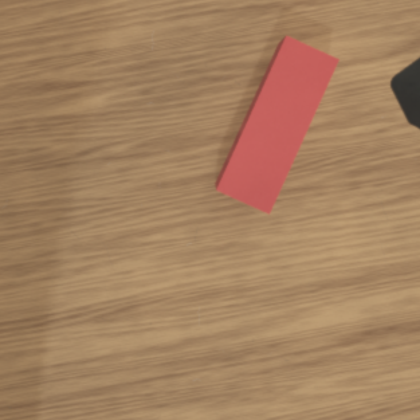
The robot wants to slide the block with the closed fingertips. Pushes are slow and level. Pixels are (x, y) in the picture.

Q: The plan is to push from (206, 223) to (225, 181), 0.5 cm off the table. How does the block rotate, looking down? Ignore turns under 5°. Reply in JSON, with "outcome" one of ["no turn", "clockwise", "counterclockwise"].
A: {"outcome": "no turn"}
